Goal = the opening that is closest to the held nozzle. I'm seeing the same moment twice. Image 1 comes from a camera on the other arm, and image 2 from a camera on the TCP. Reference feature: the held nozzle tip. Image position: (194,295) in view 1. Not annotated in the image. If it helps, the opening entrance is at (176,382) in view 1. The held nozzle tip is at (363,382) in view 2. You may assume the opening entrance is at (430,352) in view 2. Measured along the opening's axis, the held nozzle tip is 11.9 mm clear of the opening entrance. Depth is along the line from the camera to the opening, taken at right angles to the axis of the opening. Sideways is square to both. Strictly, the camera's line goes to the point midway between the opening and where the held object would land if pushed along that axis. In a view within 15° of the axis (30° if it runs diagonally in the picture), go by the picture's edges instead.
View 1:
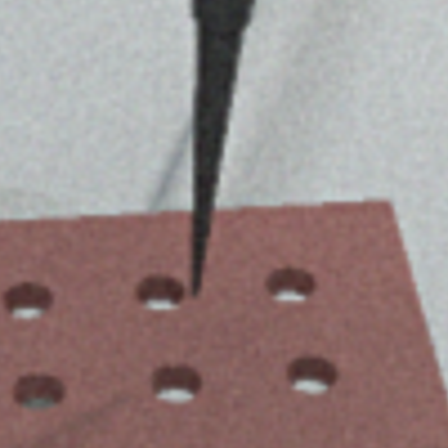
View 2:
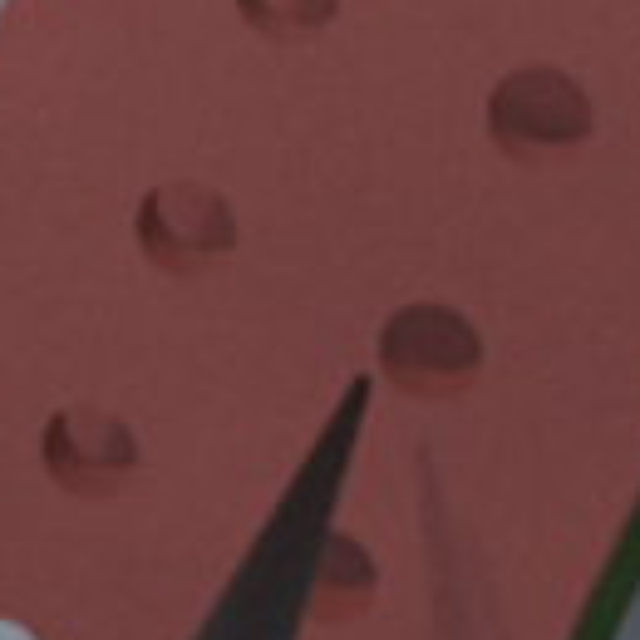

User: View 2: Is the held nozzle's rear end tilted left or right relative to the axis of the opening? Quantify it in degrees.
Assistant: 1 degree right
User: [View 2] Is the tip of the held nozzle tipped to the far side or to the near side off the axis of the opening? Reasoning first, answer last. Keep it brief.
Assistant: Tip at (363,382)
20 mm back along its center line: (290,542)
If it were straight, that would be at (276,553)
The difference has a component of 15.7 px to the near side
At about 17.42 px/mm, that's 15.7 / 17.42 = 0.9 mm
Its rear end leans asin(0.9 / 20) = 3° that way, so its tip points to the far side
So: Far side
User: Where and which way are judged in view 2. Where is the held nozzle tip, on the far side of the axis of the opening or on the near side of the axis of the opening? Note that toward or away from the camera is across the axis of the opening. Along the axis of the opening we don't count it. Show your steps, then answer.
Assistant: View 2: tip at (363,382), opening at (430,352)
View 1: tip at (194,295), opening at (176,382)
Let g be the gap along the axis, d the offset away from view 2's camera, and s the offset to the right in view 2
s ≈ -2.9 mm
In view 2 it looks 3.2 mm out along the axis: 0.46 g + 0.89 d + 0.02 s = 3.2
In view 1 it looks 10.9 mm out along the axis: 0.73 g - 0.08 d - 0.68 s = 10.9
Solving: g = 12.0 mm, d = -2.5 mm
So: Near side
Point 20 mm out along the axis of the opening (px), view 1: (179,260)
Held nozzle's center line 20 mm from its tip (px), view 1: (206,167)
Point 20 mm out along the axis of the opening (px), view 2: (360,505)
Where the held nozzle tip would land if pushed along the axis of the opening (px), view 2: (404,300)
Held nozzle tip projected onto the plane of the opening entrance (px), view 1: (192,365)
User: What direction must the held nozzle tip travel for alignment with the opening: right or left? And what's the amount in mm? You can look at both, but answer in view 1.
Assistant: 2.0 mm left
